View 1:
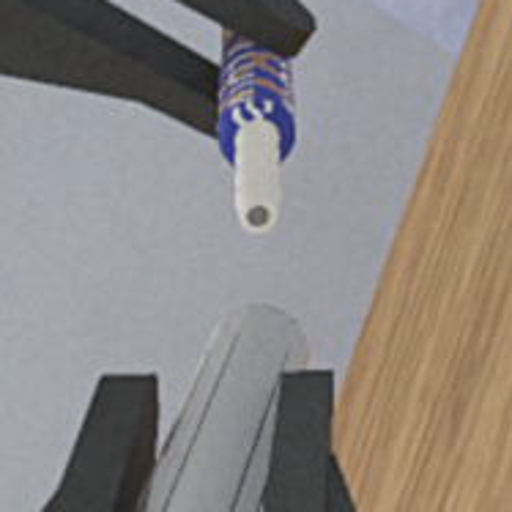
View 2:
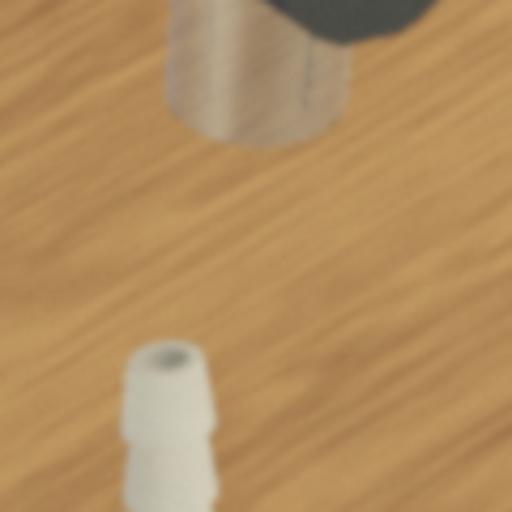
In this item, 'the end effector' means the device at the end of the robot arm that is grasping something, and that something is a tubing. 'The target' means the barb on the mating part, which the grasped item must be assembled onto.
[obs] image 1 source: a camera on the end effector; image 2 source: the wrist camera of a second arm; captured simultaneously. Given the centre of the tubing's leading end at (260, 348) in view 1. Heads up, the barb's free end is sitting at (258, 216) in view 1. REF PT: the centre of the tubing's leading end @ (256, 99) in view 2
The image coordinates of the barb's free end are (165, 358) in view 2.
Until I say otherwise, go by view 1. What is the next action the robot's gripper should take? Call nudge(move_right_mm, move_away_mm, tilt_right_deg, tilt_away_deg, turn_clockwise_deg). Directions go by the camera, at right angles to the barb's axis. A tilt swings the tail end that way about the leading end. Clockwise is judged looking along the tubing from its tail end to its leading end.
nudge(0.0, -5.4, 14, 2, 0)
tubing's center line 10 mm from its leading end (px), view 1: (231, 425)
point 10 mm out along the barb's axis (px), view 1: (259, 278)
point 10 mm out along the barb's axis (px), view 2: (158, 165)
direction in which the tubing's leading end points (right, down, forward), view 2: [-0.14, 0.90, 0.42]
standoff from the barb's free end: 12 mm
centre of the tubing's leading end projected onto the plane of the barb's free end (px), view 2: (261, 327)
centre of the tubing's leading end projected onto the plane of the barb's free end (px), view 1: (259, 266)
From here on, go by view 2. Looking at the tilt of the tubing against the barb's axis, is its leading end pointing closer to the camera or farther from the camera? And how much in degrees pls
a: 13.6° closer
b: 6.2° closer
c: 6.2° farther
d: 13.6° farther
d
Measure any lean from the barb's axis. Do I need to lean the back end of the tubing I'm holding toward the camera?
No.
